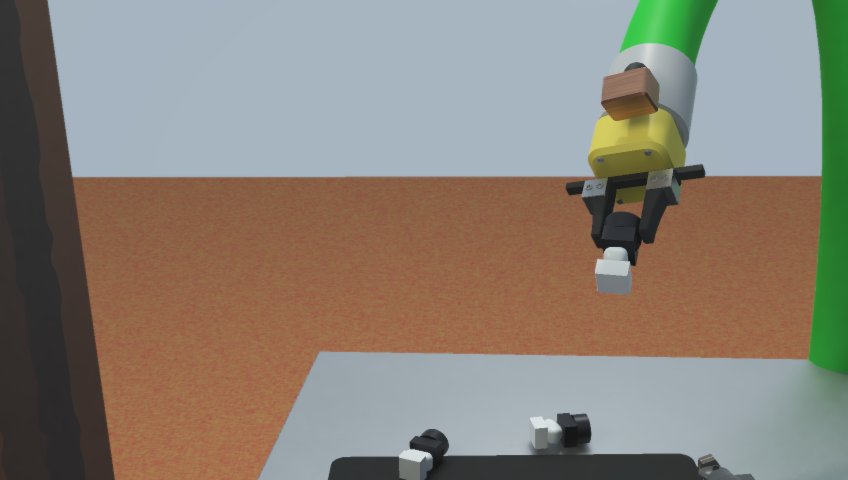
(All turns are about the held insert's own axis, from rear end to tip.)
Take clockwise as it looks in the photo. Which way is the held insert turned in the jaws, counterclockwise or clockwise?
clockwise
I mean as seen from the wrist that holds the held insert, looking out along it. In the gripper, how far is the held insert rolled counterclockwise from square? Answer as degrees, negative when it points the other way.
+13.9
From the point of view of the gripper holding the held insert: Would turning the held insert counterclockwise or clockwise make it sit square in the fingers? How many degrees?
13.9° clockwise
